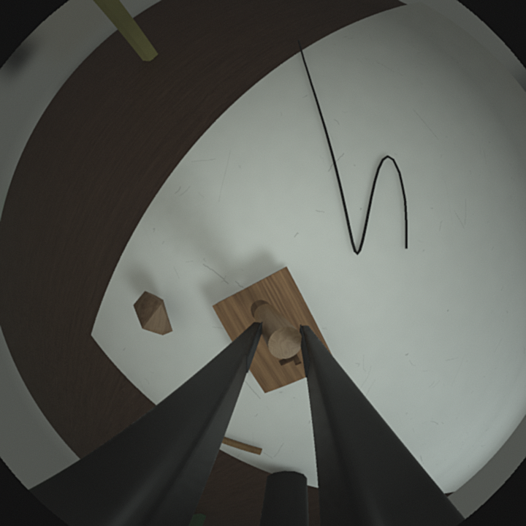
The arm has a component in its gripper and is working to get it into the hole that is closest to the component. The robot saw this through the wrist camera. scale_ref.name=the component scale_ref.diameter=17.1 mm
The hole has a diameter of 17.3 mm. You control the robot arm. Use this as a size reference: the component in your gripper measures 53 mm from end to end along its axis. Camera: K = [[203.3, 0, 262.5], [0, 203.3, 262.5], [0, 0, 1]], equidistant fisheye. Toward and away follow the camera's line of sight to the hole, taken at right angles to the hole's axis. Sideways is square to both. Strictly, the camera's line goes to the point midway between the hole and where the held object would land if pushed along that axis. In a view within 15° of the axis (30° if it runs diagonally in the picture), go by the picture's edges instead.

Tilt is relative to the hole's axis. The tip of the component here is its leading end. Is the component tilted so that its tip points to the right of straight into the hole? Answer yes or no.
no

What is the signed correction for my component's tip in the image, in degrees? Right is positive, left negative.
15°

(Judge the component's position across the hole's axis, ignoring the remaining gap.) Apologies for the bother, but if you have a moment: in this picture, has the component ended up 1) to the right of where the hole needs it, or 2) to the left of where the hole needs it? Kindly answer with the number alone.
1

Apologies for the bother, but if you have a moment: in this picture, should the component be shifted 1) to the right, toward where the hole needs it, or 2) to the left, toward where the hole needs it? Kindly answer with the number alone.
2

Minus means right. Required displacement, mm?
4.8 mm
